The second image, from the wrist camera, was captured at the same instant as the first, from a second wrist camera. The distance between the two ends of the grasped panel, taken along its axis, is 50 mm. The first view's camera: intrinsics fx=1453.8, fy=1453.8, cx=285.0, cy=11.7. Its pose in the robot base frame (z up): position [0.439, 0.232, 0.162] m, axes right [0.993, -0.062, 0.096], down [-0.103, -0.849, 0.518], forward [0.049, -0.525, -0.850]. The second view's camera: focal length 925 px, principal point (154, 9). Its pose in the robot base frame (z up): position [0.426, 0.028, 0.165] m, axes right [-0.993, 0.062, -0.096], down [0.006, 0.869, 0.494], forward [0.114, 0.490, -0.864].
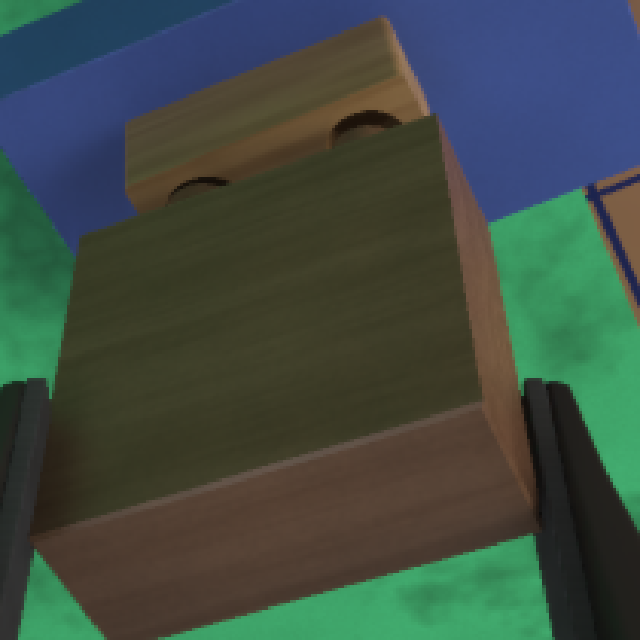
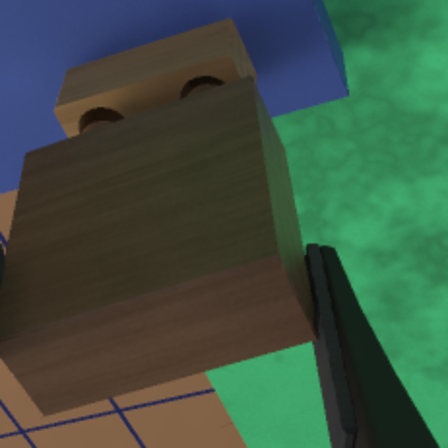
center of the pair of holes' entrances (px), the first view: (285, 176)
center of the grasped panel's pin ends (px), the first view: (284, 180)
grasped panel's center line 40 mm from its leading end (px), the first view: (286, 450)
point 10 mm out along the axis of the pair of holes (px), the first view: (294, 232)
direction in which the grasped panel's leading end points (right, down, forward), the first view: [-0.01, -0.52, 0.86]
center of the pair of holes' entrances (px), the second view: (154, 113)
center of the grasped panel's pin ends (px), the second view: (155, 119)
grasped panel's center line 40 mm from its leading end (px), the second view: (154, 287)
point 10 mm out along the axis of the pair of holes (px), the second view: (148, 147)
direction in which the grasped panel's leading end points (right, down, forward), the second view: [0.01, -0.50, 0.87]
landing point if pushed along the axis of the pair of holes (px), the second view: (156, 115)
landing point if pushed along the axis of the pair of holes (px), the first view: (283, 174)
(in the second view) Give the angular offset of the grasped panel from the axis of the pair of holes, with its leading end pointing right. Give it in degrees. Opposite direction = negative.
-5
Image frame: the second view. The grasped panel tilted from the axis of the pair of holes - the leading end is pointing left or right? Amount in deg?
left, 5°
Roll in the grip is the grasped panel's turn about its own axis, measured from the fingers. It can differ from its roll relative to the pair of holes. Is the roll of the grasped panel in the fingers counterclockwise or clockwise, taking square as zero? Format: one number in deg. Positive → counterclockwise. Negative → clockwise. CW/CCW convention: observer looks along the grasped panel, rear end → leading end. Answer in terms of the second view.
23
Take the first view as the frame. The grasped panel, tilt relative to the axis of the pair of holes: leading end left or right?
right
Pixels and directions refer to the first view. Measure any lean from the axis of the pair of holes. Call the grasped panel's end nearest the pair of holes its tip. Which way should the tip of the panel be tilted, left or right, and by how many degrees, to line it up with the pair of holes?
Left, 5 degrees
